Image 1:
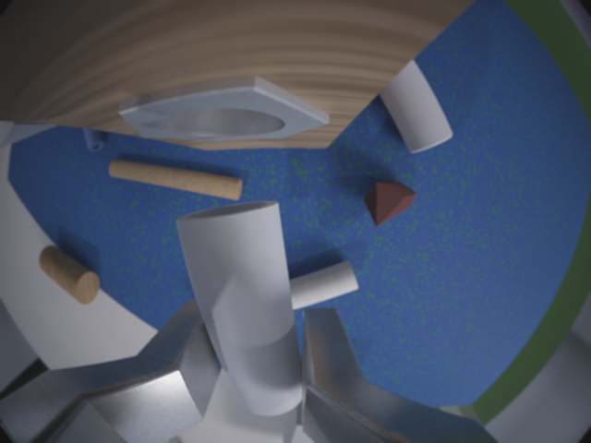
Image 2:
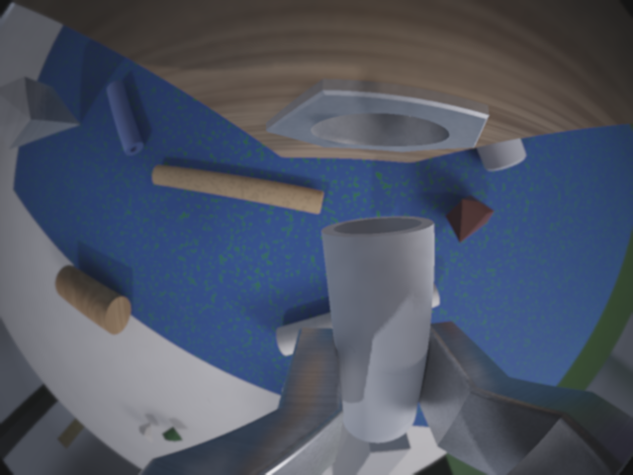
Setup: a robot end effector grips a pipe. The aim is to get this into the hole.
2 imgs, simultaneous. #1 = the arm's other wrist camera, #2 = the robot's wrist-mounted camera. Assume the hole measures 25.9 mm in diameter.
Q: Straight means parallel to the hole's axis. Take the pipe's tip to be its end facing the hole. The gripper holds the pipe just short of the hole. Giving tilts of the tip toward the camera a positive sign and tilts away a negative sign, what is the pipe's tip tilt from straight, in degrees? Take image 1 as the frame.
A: -3°

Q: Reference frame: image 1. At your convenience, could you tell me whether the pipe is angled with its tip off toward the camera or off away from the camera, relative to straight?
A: Away

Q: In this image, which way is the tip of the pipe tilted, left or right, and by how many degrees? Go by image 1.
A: Left, 7 degrees

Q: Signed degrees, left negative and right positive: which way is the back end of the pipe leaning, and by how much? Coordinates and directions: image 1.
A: +7°

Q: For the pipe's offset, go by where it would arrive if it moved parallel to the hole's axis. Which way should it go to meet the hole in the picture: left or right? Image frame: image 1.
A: Left

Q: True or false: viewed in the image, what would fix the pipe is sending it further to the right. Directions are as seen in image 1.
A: False

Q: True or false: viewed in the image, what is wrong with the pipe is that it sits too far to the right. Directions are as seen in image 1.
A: True

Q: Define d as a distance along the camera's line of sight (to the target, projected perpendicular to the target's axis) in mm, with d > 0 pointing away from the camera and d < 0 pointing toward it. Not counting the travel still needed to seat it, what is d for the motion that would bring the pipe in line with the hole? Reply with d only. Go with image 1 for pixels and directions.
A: -1.7
